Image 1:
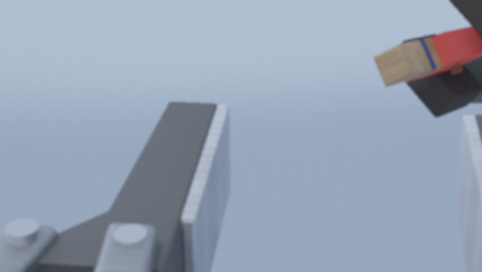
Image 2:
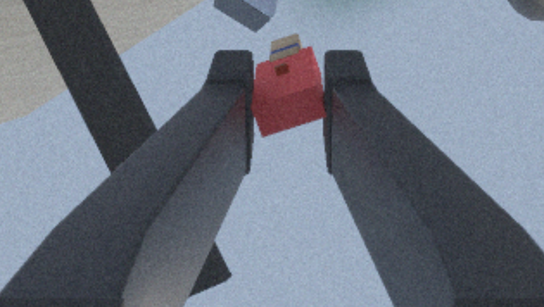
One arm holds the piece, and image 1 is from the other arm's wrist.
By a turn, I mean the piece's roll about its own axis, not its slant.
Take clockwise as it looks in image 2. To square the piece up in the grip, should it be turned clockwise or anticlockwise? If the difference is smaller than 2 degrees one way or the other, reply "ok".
Clockwise
